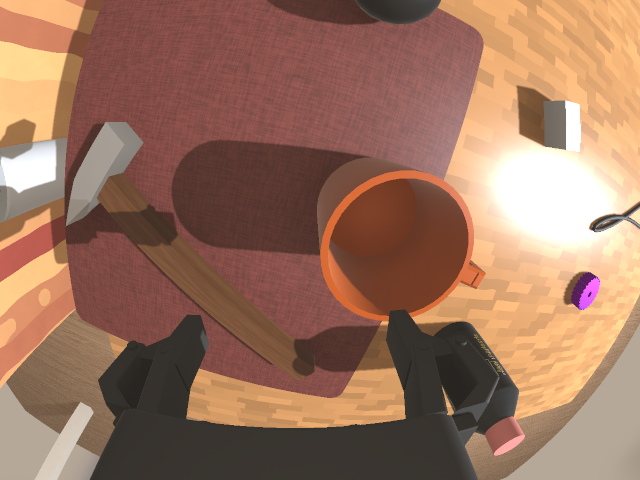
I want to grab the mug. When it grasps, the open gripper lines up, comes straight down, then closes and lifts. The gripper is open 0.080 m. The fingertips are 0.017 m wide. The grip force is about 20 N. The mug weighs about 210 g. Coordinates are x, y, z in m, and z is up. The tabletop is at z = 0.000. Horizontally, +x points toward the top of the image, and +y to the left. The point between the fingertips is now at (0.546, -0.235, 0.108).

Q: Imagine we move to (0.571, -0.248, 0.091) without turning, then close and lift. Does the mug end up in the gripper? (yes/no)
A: no

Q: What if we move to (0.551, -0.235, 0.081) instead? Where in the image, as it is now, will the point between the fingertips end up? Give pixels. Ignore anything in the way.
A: (296, 288)

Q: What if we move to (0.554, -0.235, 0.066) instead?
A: (297, 271)

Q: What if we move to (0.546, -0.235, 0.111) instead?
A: (293, 335)

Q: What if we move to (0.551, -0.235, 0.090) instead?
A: (295, 300)
